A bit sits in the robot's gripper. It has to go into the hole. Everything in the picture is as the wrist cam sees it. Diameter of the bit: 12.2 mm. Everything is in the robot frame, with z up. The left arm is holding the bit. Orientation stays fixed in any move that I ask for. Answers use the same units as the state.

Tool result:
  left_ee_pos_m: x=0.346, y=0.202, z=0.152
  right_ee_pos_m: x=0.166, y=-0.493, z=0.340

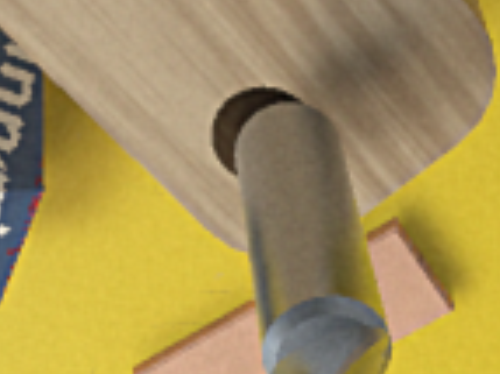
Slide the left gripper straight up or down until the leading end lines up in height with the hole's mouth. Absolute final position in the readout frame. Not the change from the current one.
x=0.346, y=0.202, z=0.146

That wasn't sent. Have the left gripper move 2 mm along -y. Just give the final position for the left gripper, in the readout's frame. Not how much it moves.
x=0.346, y=0.200, z=0.152
